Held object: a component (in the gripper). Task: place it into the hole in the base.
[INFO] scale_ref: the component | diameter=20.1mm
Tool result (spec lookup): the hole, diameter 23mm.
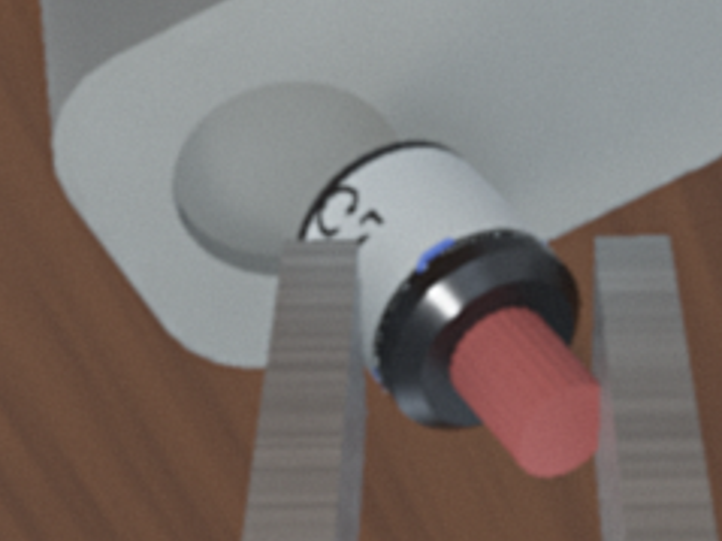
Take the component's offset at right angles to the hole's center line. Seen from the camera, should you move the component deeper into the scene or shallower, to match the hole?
Shallower
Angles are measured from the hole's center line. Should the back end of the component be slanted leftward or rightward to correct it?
It should be slanted leftward.
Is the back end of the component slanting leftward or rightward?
It slants rightward.
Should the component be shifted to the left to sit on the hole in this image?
Yes
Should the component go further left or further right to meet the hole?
left
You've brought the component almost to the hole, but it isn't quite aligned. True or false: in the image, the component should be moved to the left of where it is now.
True
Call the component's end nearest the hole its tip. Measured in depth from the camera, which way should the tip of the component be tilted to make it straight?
Away from the camera
